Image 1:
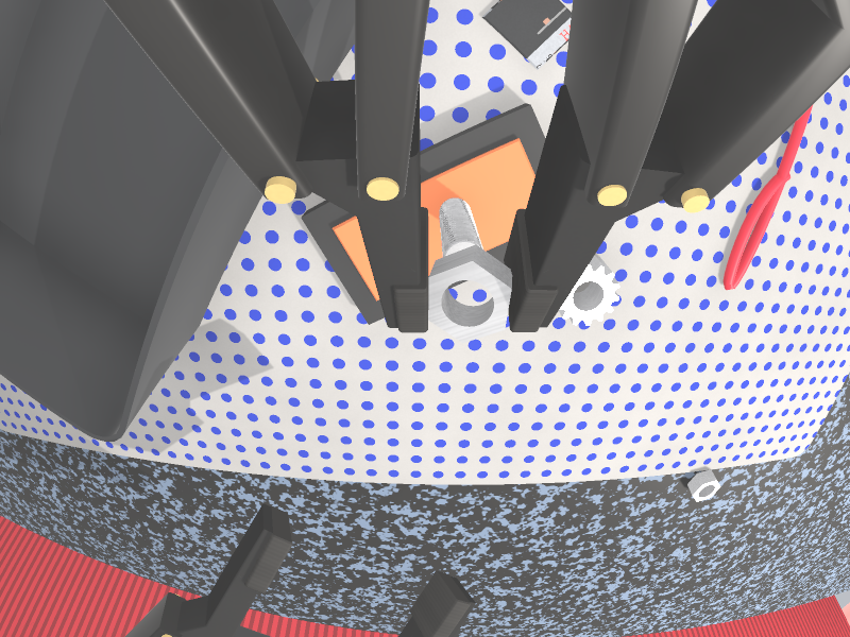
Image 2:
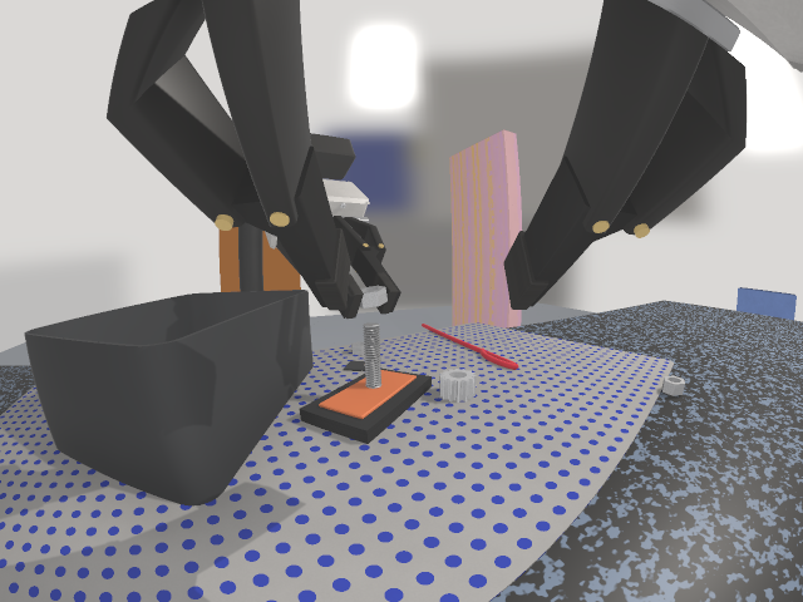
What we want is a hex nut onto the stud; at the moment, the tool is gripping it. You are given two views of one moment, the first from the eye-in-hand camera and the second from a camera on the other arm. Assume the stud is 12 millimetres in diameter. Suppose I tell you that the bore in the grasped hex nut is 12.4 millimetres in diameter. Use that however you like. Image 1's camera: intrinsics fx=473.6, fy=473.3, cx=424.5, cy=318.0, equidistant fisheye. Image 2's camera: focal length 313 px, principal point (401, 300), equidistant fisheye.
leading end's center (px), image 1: (471, 284)
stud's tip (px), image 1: (464, 260)
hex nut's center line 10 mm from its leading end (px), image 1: (467, 303)
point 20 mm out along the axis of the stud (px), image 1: (470, 292)
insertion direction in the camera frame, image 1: [0.00, -0.49, 0.87]
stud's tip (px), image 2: (371, 324)
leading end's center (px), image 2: (372, 303)
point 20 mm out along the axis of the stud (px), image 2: (370, 295)
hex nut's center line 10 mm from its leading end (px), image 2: (369, 289)
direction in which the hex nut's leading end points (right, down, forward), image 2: [0.15, 0.96, 0.25]
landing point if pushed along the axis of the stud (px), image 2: (372, 324)
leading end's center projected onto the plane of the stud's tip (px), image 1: (467, 262)
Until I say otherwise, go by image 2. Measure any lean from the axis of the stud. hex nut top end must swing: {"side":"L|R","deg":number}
{"side":"R","deg":8}
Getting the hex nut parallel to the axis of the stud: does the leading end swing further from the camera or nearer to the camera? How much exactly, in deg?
nearer, 7°
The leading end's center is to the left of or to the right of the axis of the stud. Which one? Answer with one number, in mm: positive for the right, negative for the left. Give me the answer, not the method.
1.0
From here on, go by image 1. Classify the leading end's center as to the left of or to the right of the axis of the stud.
right
